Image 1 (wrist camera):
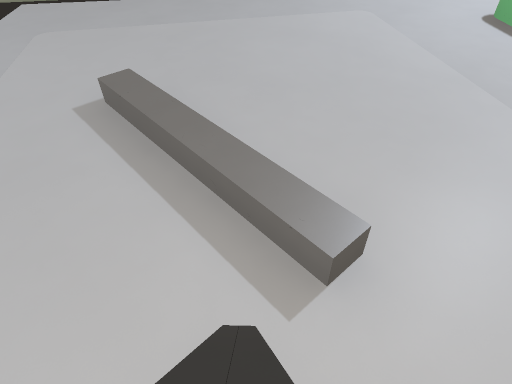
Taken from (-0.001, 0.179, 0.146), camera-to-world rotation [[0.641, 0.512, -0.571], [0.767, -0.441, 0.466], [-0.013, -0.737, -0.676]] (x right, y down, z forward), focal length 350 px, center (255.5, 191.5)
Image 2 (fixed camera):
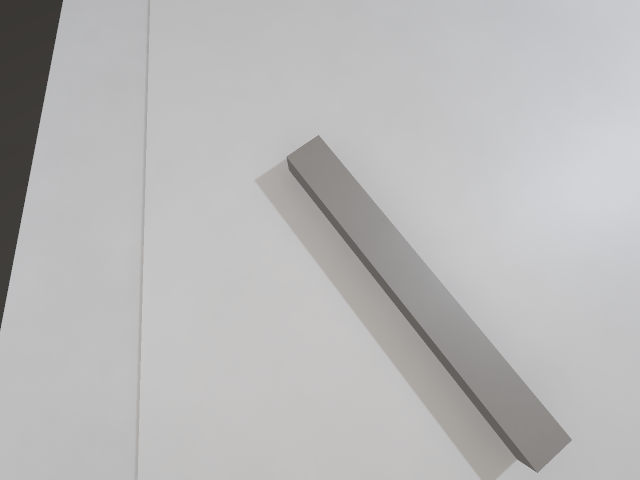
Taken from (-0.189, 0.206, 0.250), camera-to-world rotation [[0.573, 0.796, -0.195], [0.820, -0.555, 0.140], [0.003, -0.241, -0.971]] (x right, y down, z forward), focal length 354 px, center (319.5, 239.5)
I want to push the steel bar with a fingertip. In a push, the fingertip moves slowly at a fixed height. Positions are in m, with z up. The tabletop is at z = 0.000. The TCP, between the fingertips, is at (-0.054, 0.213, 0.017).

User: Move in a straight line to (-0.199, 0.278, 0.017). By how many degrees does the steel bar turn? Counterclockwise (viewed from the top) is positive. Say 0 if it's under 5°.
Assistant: 0

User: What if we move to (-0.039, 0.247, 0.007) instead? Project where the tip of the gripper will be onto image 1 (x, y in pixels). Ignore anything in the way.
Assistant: (327, 318)

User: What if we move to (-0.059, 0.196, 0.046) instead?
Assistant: (181, 308)

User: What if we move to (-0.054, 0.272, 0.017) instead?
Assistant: (340, 250)
